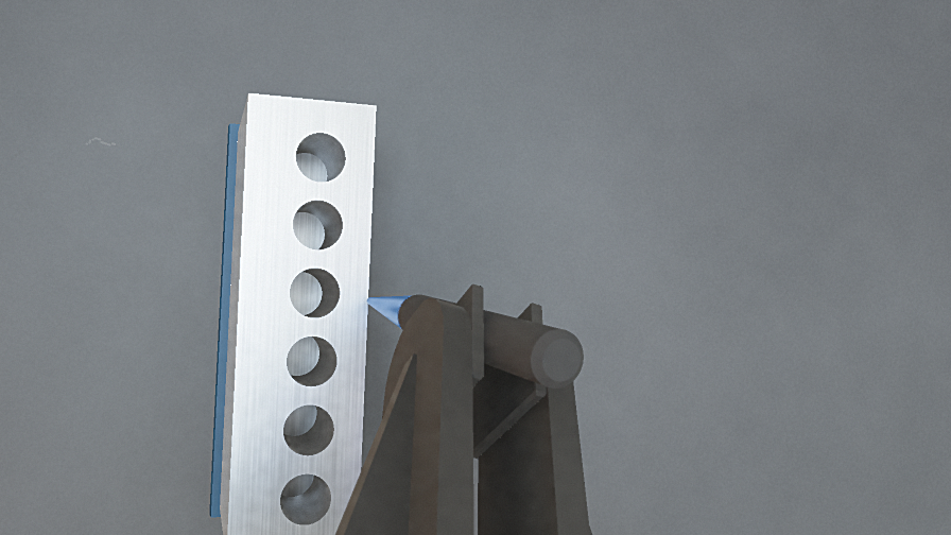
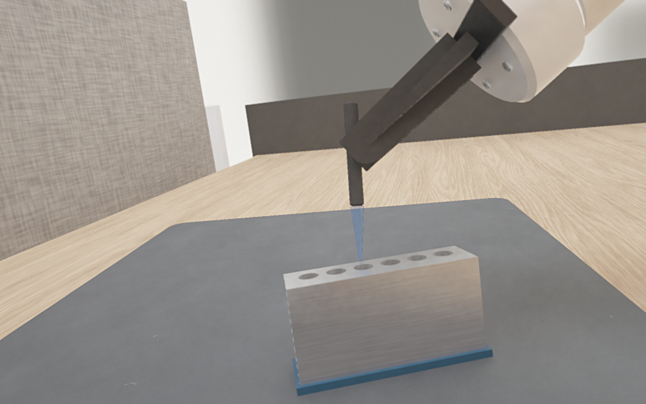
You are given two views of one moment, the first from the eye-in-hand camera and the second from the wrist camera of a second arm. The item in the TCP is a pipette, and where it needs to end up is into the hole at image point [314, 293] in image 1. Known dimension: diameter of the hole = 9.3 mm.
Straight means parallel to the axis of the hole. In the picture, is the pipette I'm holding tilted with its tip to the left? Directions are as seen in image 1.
Yes
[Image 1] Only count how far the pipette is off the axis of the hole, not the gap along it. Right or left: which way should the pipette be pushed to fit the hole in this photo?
It should be pushed to the left.
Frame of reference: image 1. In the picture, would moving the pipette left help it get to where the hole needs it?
Yes
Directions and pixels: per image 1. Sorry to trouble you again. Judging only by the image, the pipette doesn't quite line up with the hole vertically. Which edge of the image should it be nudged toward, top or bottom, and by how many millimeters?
Top, 1 mm
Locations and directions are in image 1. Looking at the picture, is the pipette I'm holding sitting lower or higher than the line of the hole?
lower
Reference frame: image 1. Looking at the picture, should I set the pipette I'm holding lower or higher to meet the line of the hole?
higher
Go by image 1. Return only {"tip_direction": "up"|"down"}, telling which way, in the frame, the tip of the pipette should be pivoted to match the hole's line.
{"tip_direction": "down"}
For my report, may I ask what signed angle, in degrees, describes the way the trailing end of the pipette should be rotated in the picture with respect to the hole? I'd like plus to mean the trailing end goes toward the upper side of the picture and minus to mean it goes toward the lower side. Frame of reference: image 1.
+5°
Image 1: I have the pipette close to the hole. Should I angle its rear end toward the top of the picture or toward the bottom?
Top
